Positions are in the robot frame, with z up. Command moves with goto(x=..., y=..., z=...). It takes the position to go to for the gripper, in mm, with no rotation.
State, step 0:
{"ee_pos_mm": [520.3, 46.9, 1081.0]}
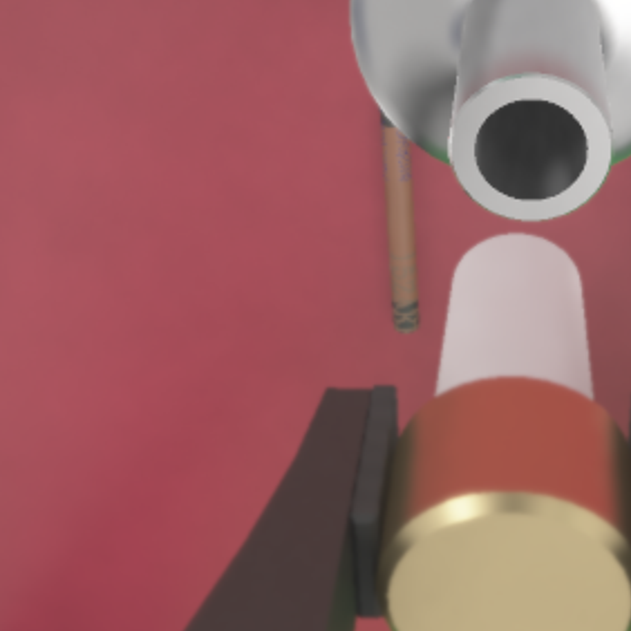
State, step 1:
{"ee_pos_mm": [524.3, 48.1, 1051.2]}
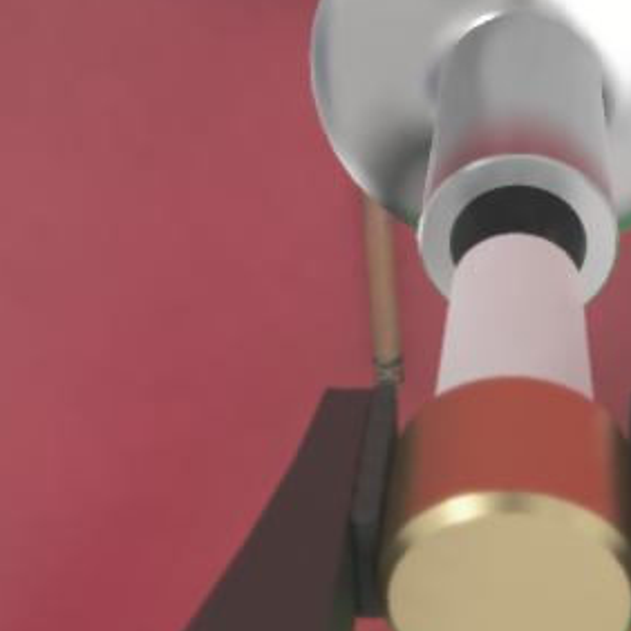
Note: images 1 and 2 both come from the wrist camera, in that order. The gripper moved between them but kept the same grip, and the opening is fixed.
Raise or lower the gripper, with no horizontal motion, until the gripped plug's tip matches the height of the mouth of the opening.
goto(x=524.3, y=48.1, z=1042.8)

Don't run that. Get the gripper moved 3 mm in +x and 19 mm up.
goto(x=527.3, y=48.1, z=1070.2)
